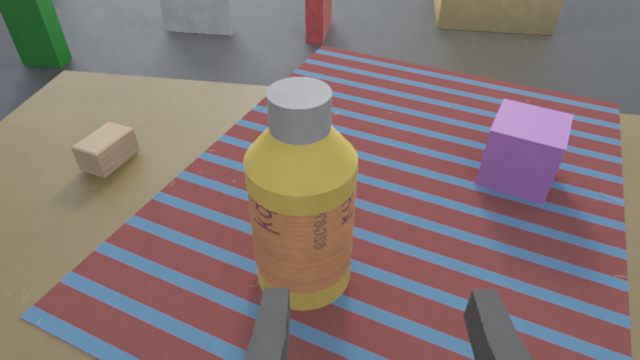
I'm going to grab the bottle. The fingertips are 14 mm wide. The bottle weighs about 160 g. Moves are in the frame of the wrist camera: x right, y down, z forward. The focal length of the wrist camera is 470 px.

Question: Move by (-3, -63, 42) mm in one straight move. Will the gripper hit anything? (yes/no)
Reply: no

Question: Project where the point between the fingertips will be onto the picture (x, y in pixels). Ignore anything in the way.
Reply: (358, 113)

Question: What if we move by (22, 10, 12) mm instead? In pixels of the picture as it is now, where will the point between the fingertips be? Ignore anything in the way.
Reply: (439, 324)

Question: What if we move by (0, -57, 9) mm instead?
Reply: (375, 120)

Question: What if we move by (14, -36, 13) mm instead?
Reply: (415, 185)
